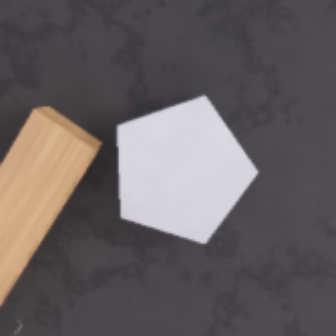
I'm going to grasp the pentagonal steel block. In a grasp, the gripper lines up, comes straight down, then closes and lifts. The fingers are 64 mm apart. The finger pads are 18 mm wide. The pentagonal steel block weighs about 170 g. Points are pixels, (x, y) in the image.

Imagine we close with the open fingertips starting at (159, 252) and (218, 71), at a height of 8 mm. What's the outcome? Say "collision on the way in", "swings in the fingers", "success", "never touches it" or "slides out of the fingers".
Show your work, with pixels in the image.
Way in: clear.
The fingers overlap it by 6 mm from their tips.
Width at the pads: 46 mm
Once gripped, the pads press on it head-on.
Weight: about 170 g
Center of mass: (181, 169), 2 mm horizontally from the middle of where it's gripped
The pads can hold that.
Answer: success
